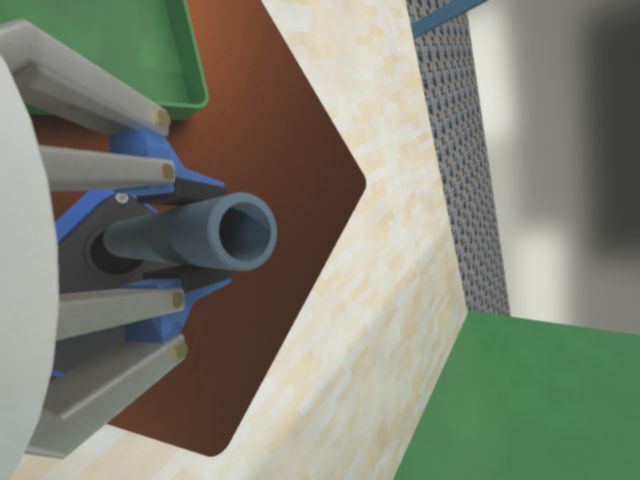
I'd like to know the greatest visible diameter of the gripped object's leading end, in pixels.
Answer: 43 px
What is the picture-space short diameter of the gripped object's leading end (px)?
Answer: 36 px
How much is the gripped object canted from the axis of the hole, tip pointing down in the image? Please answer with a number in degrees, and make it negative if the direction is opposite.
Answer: 0
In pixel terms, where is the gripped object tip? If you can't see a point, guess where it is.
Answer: (125, 238)
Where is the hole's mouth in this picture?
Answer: (120, 250)
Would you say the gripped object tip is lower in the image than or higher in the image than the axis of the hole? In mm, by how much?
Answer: higher, 7.3 mm
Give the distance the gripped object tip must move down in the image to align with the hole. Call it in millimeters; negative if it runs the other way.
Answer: 7.3
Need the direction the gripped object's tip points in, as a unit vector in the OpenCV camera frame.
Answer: [-0.72, 0.02, 0.69]
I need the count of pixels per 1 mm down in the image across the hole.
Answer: 1.6
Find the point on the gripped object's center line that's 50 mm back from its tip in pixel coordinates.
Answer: (151, 237)
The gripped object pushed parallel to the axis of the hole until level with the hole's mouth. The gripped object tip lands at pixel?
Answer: (124, 239)
